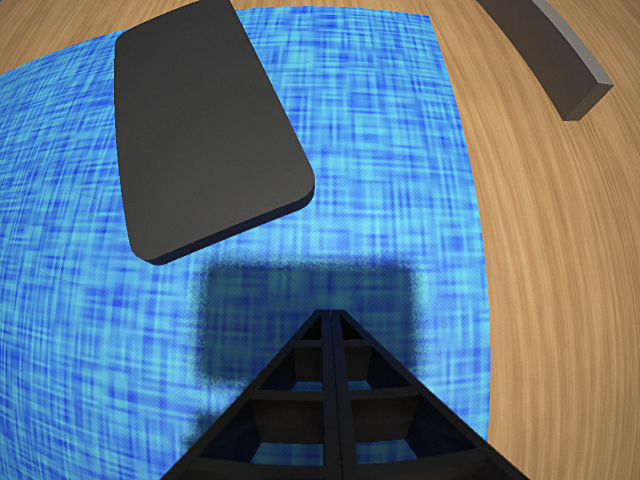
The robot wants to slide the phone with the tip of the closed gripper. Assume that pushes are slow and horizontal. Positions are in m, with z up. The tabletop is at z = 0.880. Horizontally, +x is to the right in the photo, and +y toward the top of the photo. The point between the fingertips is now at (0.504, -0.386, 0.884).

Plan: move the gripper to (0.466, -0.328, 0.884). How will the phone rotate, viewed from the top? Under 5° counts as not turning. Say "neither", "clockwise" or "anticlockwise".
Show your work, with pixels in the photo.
The push goes from (329, 321) to (223, 147).
In the photo, it goes mostly up.
The center of mass is at (186, 90).
The push's line passes through the center of mass.
Pushing up, through the center of mass, slides it with almost no turn.
Answer: neither

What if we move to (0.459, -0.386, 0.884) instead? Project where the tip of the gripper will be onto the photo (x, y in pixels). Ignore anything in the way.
(184, 316)

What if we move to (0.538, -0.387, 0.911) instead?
(482, 311)
